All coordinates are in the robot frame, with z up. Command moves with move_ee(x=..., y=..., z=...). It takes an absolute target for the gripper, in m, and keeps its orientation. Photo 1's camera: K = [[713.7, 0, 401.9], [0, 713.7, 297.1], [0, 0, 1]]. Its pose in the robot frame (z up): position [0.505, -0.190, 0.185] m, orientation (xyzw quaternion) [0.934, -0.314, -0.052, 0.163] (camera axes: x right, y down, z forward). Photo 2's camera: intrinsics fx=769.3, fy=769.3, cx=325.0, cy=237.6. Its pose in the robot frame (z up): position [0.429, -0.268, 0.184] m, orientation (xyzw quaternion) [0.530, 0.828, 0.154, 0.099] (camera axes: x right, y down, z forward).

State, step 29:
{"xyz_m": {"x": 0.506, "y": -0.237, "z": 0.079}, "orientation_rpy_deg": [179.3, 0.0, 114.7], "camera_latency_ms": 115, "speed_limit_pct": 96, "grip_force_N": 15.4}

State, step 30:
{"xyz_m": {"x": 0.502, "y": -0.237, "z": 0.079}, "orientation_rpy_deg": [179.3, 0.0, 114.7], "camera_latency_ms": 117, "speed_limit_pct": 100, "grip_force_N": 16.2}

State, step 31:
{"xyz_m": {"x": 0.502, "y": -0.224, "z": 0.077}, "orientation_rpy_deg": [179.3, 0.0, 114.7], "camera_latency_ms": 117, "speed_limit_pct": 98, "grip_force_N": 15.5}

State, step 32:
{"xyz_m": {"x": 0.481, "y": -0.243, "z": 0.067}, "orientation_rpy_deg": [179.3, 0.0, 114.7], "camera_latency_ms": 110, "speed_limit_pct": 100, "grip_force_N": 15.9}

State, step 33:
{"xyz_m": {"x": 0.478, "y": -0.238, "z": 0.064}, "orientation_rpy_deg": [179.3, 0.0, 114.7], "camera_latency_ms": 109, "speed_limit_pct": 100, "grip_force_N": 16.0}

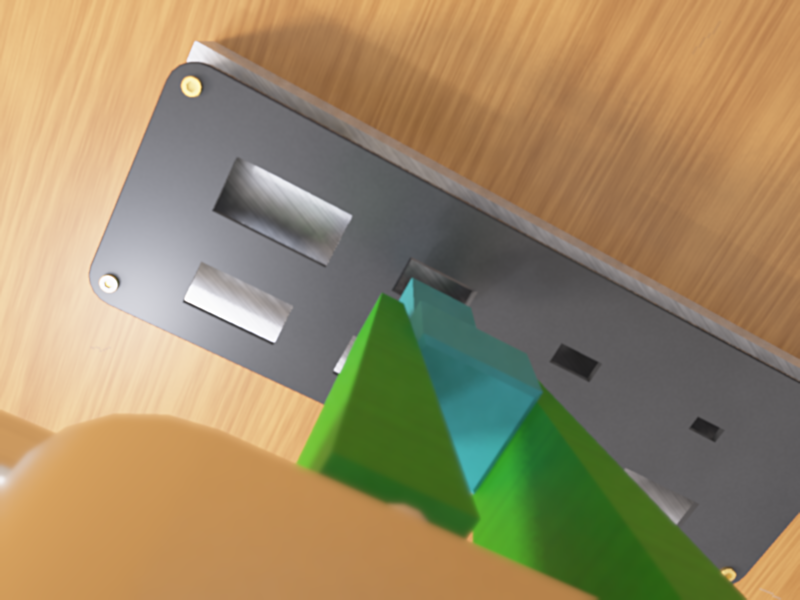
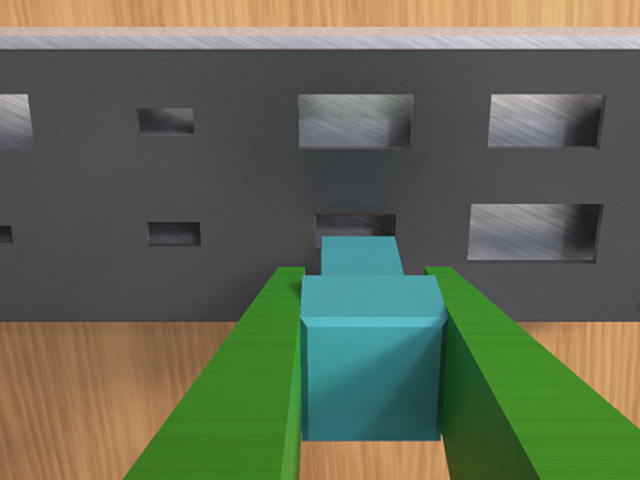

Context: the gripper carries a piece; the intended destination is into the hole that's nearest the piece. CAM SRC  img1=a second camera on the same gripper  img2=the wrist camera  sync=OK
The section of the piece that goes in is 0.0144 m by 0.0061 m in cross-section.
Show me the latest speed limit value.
100%
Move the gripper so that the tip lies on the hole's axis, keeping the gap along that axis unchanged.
move_ee(x=0.478, y=-0.238, z=0.064)
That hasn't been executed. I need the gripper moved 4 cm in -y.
move_ee(x=0.478, y=-0.278, z=0.064)
